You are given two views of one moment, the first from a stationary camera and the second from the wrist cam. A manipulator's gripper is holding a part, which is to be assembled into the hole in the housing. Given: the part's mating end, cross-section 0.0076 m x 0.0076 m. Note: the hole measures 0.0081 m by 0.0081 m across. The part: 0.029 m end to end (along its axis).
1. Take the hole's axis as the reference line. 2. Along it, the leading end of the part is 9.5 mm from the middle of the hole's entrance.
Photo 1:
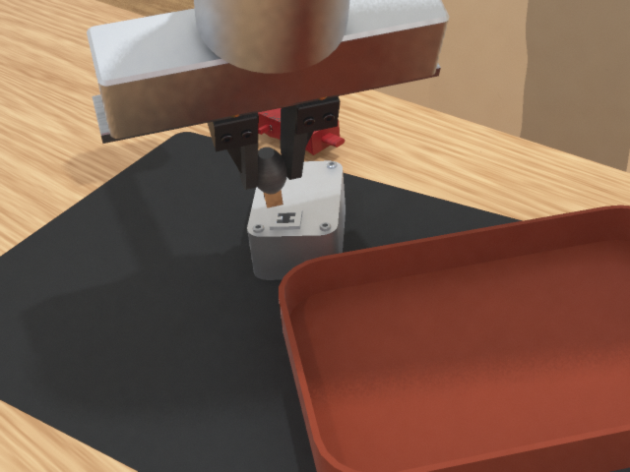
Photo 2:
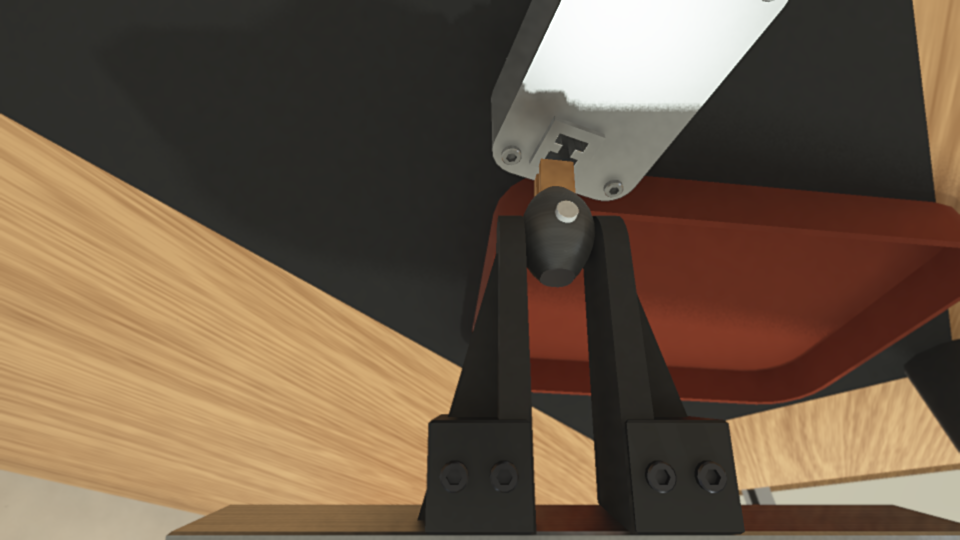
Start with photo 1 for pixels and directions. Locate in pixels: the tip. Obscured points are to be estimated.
(273, 201)

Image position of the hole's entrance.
(286, 217)

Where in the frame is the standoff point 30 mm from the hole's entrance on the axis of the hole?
(279, 161)

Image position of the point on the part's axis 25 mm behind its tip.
(267, 159)

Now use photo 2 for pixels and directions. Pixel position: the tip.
(553, 170)

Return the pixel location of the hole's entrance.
(566, 151)

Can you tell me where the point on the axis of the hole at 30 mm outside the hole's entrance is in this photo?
(584, 237)

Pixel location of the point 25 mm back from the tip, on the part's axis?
(556, 261)

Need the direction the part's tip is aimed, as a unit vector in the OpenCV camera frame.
[0.06, -0.85, 0.52]

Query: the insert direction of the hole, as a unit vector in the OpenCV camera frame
[0.01, -0.75, 0.66]

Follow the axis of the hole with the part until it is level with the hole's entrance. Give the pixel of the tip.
(549, 147)

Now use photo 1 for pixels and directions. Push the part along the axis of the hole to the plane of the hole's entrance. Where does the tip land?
(275, 218)

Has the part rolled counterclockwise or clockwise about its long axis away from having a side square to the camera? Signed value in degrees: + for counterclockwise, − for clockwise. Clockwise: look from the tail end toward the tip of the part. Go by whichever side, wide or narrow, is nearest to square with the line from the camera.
4

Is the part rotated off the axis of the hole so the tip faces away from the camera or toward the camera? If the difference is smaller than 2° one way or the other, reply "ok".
away

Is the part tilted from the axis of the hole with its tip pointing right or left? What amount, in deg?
right, 1°

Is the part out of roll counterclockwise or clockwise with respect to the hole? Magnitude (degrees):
counterclockwise, 16°

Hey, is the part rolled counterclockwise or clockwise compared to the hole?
counterclockwise
